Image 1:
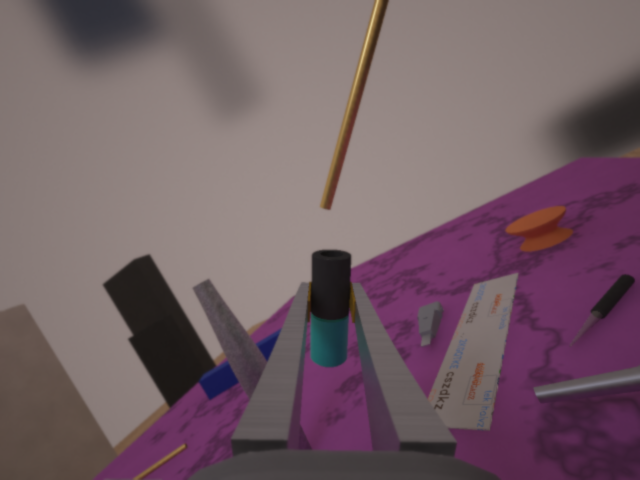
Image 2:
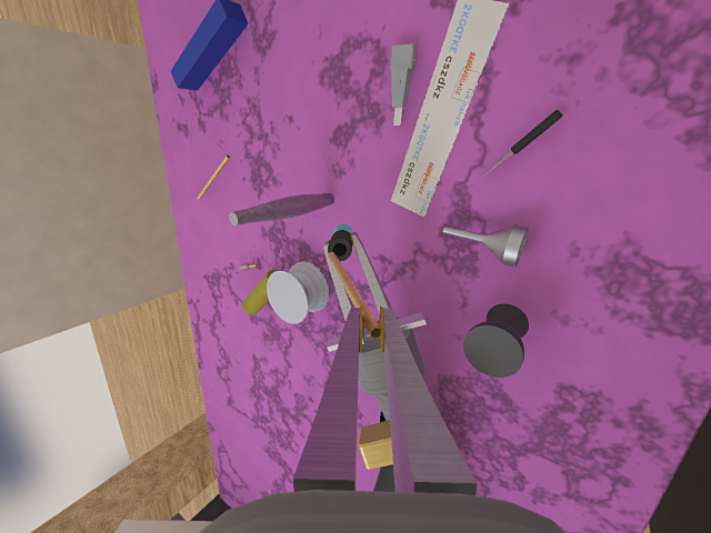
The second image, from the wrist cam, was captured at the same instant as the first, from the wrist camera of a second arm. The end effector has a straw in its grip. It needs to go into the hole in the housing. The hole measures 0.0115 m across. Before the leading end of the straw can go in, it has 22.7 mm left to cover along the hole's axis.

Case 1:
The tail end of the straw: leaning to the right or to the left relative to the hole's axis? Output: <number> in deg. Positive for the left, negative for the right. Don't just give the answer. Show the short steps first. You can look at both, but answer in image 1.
Leading end at (325, 208)
50 mm back along its center line: (354, 101)
If it were straight, that would be at (327, 99)
The difference has a component of 26.3 px to the right
At about 2.2 px/mm, that's 26.3 / 2.2 = 12.0 mm
Its tail end leans asin(12.0 / 50) = 14° that way, so its leading end points to the left
Answer: -14
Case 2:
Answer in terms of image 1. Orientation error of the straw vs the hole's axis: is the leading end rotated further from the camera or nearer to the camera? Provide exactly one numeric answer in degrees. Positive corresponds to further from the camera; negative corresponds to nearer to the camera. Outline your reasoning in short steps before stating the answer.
If it were straight, the straw would be seen about 84° from end-on
It's seen about 78° from end-on
Its tail end leans 84 - 78 = 6° nearer to the camera, so its leading end points further from the camera
Answer: 6
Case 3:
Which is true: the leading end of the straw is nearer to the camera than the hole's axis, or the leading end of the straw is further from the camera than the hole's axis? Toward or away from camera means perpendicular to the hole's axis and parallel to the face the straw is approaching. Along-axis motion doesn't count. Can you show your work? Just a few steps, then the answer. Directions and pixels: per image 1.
Image 1: leading end at (325, 208), hole at (331, 253)
Image 2: leading end at (331, 255), hole at (339, 249)
Let g be the gap along the axis, d the offset away from image 1's camera, and s the offset to the right in image 1
s ≈ -3.8 mm
In image 1 it looks 22.7 mm out along the axis: 0.97 g + 0.26 d = 22.7
In image 2 it looks 5.8 mm out along the axis: 0.28 g - 0.82 d - 0.51 s = 5.8
Solving: g = 22.6 mm, d = 3.0 mm
Answer: further
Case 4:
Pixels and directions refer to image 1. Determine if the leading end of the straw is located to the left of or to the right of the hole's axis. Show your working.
Leading end at (325, 208), hole at (331, 253)
Gap along the axis ≈ 22.7 mm
Pushed straight in, it lands at (324, 252)
Its miss has a component of 7.6 px to the left
Scale that way ≈ 1.97 px/mm
Offset = 7.6 / 1.97 = 3.9 mm
Answer: left
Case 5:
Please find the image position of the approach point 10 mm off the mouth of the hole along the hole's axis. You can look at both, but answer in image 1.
(332, 234)
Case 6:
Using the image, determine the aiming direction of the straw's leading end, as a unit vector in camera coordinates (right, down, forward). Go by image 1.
[-0.25, 0.92, 0.31]
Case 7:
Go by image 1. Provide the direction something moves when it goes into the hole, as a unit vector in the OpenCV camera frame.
[-0.02, 0.98, 0.22]
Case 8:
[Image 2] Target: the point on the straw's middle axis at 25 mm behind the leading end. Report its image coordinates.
(337, 266)
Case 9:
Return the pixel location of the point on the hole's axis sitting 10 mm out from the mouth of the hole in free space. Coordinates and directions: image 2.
(338, 253)
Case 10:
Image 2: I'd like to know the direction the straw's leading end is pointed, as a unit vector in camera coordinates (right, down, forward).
[-0.23, -0.32, 0.92]
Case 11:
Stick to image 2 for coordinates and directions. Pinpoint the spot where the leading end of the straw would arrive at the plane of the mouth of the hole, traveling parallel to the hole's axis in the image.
(334, 247)
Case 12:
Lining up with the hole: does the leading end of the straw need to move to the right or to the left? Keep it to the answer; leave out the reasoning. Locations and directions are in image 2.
right
